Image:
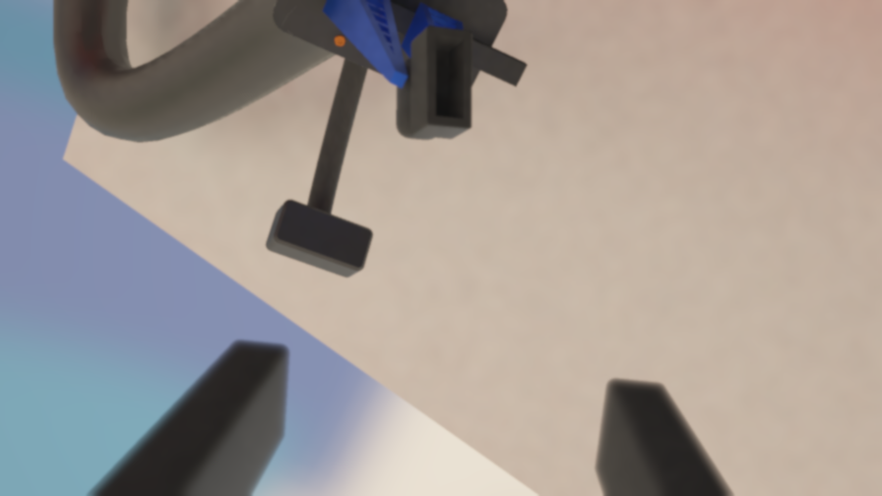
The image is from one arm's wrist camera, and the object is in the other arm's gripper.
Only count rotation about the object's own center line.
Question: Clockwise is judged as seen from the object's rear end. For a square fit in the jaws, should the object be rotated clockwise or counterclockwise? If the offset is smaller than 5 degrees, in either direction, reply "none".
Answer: Counterclockwise

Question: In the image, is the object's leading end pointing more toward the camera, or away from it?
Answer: Toward
